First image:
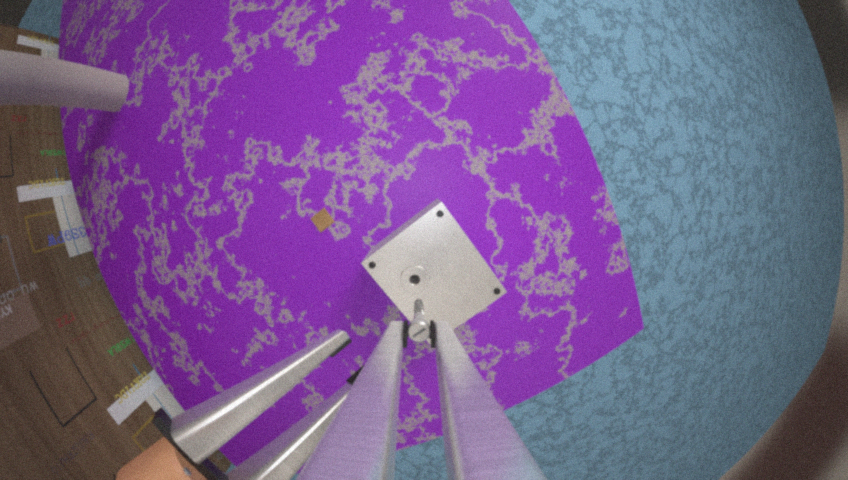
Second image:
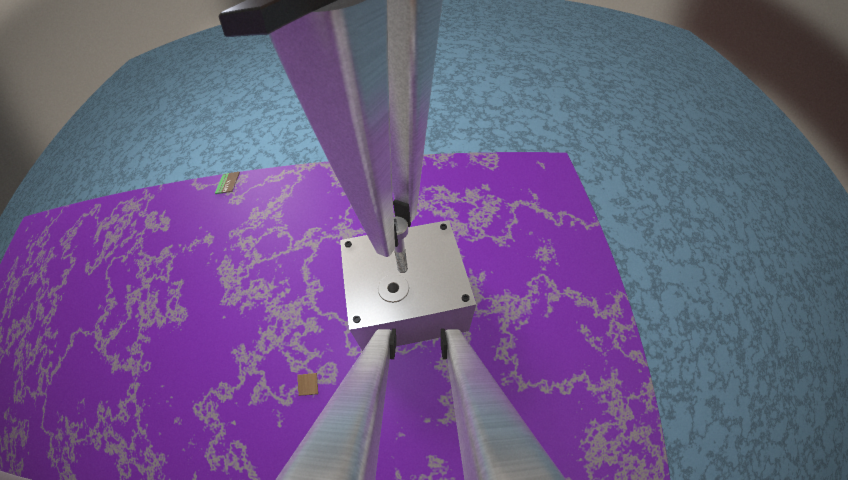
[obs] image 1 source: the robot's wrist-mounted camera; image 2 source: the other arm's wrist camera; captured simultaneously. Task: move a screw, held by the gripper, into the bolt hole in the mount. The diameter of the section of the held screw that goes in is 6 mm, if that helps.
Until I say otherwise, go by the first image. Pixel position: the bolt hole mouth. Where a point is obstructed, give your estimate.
(414, 279)

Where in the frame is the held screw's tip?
(418, 303)

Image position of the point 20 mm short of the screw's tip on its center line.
(418, 316)

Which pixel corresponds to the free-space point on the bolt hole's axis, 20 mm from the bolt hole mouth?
(414, 289)

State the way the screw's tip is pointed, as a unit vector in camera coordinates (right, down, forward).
[-0.02, -0.18, 0.98]

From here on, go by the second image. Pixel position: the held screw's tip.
(402, 269)

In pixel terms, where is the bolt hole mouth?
(393, 287)

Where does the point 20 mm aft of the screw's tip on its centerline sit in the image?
(399, 249)

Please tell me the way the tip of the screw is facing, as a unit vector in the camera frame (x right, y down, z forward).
[0.03, 0.59, 0.80]

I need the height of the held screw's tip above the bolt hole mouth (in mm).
23.8

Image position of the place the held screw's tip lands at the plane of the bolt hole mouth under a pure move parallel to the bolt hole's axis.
(405, 288)

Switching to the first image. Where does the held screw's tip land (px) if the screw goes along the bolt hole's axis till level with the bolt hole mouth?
(418, 289)

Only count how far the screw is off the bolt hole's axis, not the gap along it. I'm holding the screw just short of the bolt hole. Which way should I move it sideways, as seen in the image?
Left.

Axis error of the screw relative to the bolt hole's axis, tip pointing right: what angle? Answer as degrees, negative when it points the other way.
0

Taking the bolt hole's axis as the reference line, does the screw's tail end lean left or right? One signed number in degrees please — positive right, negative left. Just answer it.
0

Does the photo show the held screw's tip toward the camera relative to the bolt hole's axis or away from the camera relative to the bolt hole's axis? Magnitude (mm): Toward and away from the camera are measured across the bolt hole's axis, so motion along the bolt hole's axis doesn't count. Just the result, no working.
7.2 mm away

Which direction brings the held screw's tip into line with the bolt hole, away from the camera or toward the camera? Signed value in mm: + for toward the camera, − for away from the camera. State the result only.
7.2
